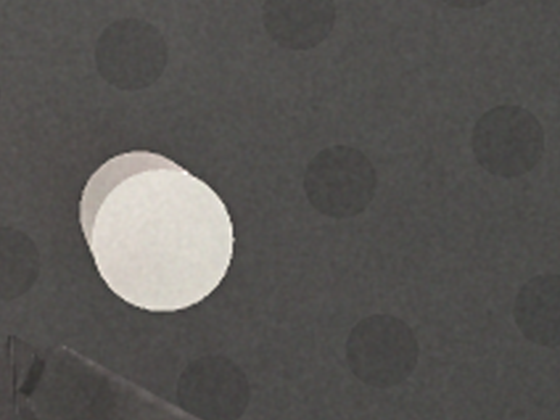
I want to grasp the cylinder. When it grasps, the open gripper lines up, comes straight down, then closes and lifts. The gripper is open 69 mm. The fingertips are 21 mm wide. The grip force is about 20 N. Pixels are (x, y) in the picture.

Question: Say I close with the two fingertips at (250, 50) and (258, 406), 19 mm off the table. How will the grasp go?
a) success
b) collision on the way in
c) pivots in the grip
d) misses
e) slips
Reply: e
